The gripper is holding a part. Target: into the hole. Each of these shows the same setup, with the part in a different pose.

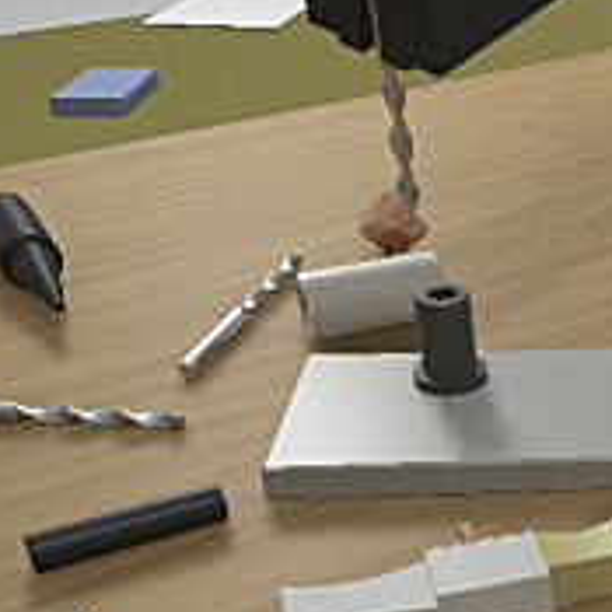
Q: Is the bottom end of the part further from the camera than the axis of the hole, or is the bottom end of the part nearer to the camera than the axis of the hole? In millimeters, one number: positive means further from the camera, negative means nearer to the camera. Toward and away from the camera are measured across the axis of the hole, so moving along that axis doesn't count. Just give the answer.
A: 6.0
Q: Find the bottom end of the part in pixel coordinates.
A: (411, 223)

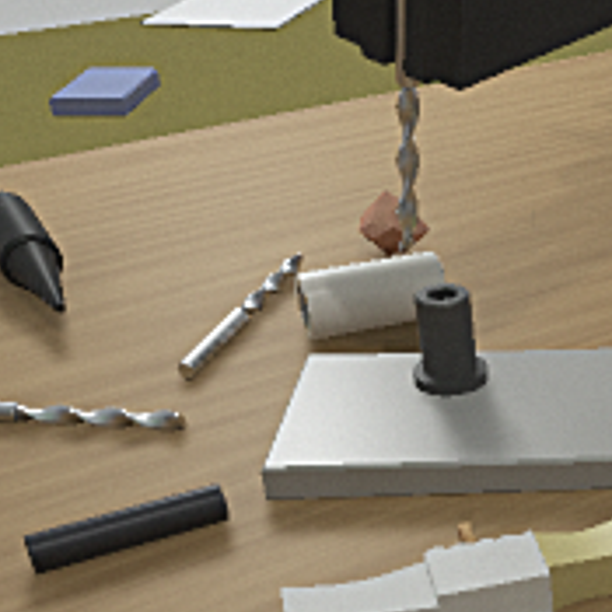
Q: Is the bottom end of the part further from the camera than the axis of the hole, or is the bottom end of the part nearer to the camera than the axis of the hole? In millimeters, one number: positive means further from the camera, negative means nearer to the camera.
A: 7.8
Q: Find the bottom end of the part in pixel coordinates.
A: (407, 245)

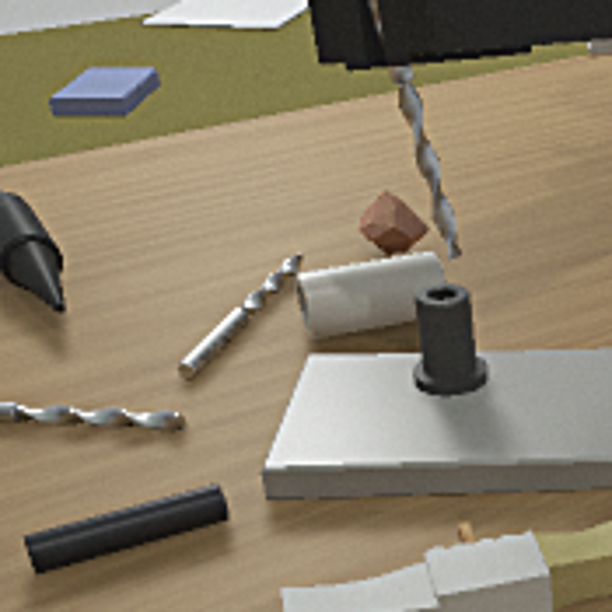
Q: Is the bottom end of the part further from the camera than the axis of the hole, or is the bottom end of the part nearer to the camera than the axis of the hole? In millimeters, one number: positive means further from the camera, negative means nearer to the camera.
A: 3.2
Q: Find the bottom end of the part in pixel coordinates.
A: (455, 256)

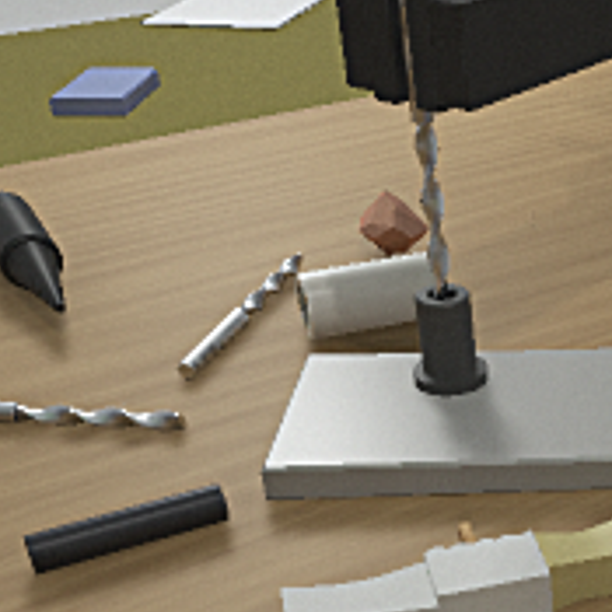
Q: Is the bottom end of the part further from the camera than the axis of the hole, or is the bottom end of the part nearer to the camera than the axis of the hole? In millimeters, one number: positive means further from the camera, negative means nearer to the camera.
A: 0.0
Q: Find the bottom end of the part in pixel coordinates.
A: (442, 292)
